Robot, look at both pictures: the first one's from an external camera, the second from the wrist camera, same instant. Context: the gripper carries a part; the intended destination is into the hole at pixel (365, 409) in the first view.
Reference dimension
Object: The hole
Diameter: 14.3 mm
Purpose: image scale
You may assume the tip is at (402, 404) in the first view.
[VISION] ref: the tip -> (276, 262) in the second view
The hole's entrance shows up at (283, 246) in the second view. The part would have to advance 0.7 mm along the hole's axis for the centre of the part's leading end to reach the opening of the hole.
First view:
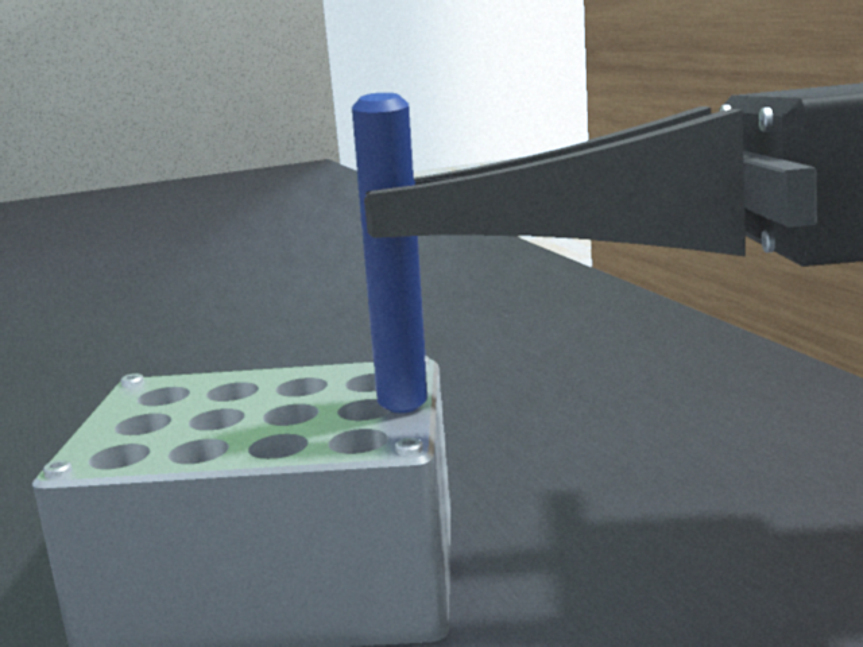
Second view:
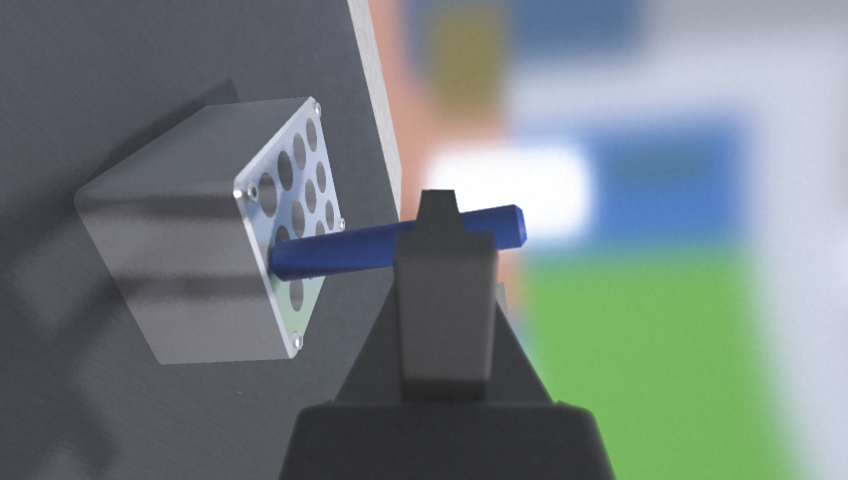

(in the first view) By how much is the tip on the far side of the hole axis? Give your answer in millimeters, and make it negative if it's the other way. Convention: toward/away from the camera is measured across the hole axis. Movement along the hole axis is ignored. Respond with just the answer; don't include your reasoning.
-1
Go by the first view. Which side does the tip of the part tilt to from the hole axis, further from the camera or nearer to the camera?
further
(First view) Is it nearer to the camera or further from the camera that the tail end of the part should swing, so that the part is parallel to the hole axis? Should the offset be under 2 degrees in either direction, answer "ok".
further
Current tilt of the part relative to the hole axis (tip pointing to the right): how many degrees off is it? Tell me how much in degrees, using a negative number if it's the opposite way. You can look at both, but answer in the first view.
-1
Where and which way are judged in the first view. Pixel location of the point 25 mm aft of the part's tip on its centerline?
(396, 314)
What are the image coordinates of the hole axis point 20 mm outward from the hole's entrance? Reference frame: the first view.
(357, 335)
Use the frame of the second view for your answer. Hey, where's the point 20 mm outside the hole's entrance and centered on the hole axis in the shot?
(341, 242)
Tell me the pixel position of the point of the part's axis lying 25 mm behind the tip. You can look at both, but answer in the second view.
(351, 250)
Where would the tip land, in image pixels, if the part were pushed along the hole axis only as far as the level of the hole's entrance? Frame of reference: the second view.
(274, 262)
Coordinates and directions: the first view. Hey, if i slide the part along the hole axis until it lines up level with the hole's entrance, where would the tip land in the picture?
(403, 407)
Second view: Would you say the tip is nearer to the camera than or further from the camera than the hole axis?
nearer
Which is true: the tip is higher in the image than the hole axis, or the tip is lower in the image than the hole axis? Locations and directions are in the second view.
lower
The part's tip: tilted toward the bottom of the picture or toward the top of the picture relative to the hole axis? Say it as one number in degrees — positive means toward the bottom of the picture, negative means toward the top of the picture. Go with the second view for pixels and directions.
+5
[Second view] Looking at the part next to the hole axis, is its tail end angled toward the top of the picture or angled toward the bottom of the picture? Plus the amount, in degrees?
5 degrees up
